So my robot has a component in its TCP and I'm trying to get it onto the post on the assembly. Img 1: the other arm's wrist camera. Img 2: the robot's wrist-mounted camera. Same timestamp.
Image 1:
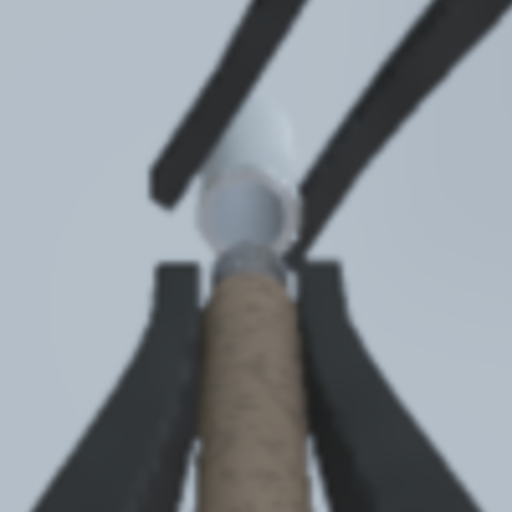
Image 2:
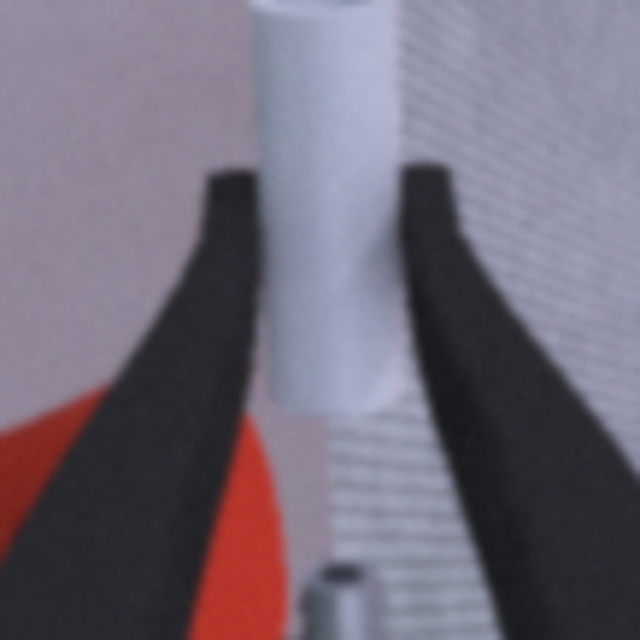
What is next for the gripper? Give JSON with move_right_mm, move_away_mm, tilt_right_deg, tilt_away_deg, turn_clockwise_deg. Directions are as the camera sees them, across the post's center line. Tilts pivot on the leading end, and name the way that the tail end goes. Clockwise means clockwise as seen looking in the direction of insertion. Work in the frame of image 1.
{"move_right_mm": -0.1, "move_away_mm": 0.2, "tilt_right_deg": 0, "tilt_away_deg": 0, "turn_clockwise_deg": 0}
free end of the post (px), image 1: (248, 269)
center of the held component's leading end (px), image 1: (248, 217)
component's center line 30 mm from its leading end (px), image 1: (246, 150)
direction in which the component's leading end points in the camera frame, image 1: [0.01, 0.34, -0.94]
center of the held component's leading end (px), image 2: (335, 391)
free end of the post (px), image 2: (341, 574)
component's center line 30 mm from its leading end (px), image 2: (324, 70)
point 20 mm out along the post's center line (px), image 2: (335, 378)
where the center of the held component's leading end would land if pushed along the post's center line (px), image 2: (342, 575)
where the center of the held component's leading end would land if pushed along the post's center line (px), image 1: (249, 268)
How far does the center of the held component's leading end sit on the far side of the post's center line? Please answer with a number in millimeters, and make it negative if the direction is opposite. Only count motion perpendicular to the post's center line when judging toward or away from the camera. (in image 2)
-0.2
